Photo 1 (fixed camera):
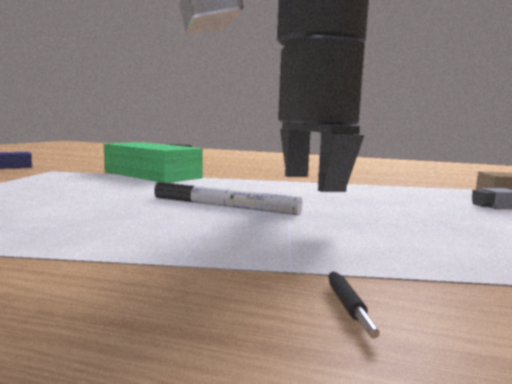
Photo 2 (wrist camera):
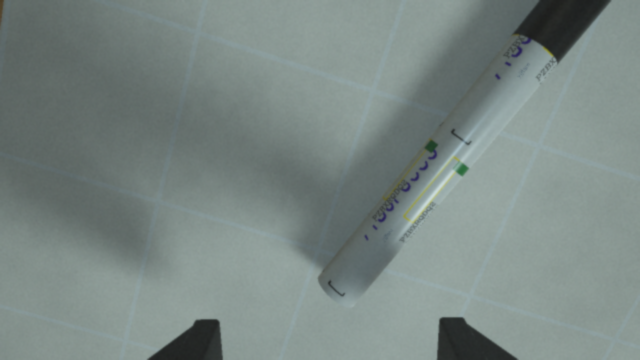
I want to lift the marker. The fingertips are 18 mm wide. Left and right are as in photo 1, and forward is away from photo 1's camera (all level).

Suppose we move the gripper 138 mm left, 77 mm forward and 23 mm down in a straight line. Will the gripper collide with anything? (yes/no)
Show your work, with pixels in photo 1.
Path of the gripper's tip: (312, 183) to (164, 189)
Height above the table: 28 mm to 5 mm
After 103 mm, a finger hits the marker at (227, 193).
Answer: yes
